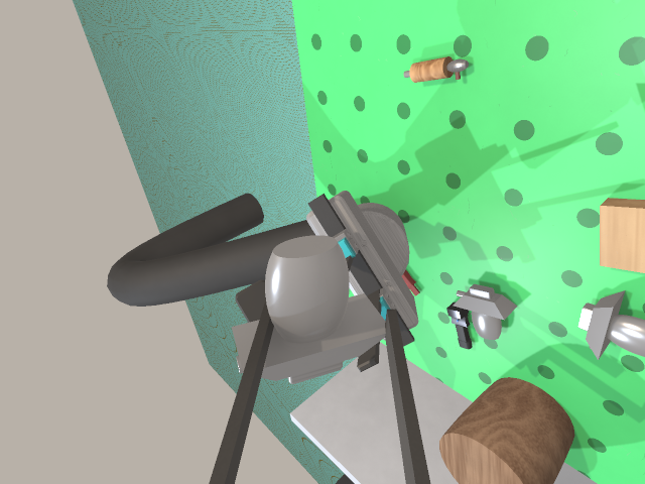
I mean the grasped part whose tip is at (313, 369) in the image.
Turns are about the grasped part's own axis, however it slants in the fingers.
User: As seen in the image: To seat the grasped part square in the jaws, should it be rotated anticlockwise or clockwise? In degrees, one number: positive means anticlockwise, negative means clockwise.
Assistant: -23
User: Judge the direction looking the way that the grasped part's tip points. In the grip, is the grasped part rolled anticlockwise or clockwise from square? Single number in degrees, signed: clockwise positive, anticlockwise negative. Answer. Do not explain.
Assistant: -23
